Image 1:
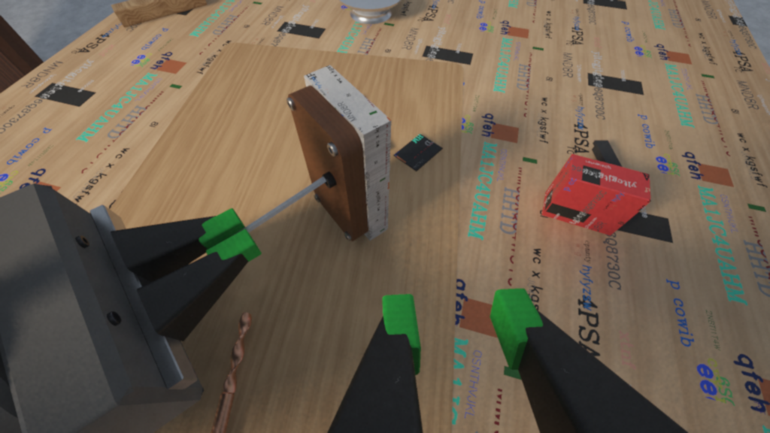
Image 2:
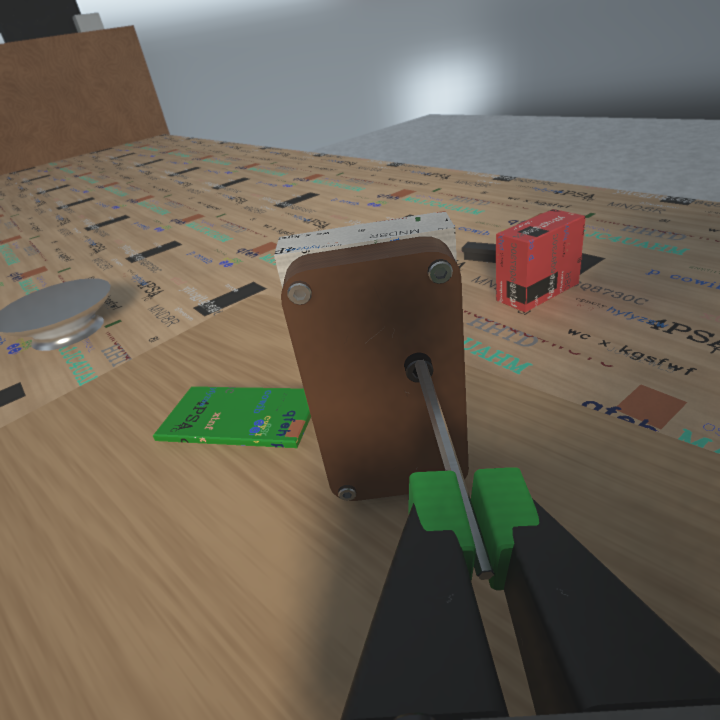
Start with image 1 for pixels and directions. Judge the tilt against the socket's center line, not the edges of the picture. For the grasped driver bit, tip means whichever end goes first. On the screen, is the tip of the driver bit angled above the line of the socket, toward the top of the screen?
Yes
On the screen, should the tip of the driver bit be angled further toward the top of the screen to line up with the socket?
No
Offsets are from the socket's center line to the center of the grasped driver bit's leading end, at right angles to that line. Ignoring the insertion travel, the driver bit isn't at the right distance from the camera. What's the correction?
Move it farther from the camera.
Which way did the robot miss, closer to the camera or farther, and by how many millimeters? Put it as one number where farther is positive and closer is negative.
-2.7 mm
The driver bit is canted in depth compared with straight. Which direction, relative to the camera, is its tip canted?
Toward the camera
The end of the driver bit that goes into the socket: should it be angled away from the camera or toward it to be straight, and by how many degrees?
Away from the camera, 2°
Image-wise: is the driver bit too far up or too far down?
Too far up
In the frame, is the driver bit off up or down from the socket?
up
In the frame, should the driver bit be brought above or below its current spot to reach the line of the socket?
Below
